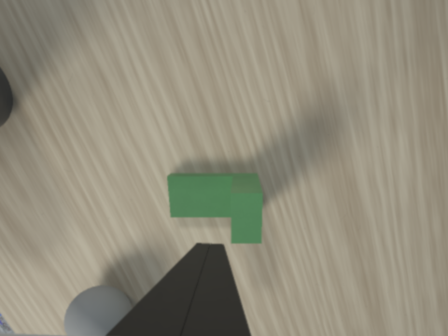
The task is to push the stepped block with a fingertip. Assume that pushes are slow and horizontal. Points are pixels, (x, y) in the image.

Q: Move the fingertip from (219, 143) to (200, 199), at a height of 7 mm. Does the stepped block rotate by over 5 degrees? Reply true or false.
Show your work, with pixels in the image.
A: In the image, it goes mostly down.
The center of mass is at (229, 201). Projected to the push's height, it's at (230, 195).
The push's line passes left of the center of mass.
Pushing down, left of the center of mass, turns it counterclockwise.
Answer: true
